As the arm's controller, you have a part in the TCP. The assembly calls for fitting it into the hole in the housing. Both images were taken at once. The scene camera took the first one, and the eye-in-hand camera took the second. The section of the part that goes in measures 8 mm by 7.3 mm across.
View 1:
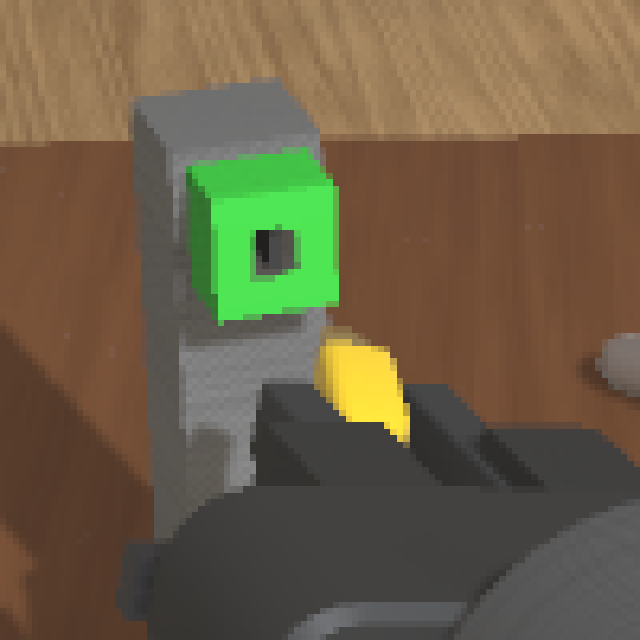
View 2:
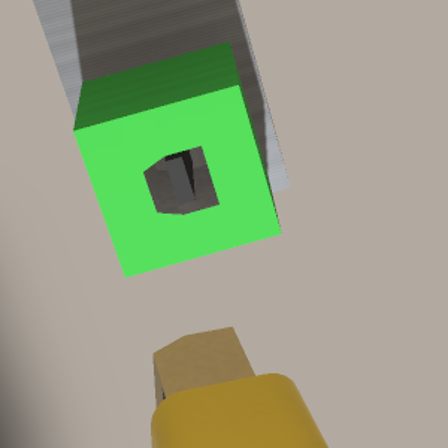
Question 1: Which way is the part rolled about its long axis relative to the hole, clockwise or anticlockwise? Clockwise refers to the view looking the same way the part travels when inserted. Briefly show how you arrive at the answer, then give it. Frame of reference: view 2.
Across its tip, its midline runs from [154, 379] to [233, 363]
Matched to the hole, that would run from [155, 387] to [232, 356]
So it's rolled about 13° clockwise
Final answer: Clockwise
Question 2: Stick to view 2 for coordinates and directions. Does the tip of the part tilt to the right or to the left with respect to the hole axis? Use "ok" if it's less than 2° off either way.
Left
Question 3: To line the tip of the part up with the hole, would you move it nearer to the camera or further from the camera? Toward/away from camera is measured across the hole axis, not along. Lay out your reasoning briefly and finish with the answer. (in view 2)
View 2: tip at [194, 371], hole at [180, 184]
View 1: tip at [339, 352], hole at [275, 252]
Let g be the gap along the axis, d the offset away from view 2's camera, and s the offset to the right in view 2
s ≈ 0.4 mm
In view 2 it looks 16.7 mm out along the axis: 0.46 g + 0.89 d = 16.7
In view 1 it looks 18.5 mm out along the axis: 0.48 g - 0.64 d - 0.61 s = 18.5
Solving: g = 37.9 mm, d = -0.8 mm
Final answer: Further
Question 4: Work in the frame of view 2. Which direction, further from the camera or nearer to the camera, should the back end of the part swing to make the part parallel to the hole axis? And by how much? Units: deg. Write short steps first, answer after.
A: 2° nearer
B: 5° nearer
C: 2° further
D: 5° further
If it were straight, the part would be seen about 38° from end-on
It's seen about 36° from end-on
Its back end leans 38 - 36 = 2° nearer to the camera, so its tip points further from the camera
Final answer: C
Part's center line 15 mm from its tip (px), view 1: [350, 395]
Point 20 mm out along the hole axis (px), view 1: [310, 300]
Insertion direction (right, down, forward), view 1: [-0.28, -0.32, 0.91]
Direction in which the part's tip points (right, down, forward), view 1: [-0.09, -0.35, 0.93]
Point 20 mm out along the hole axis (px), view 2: [184, 271]
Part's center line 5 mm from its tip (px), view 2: [206, 405]
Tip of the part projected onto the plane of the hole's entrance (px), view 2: [183, 176]
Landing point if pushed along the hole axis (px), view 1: [272, 258]
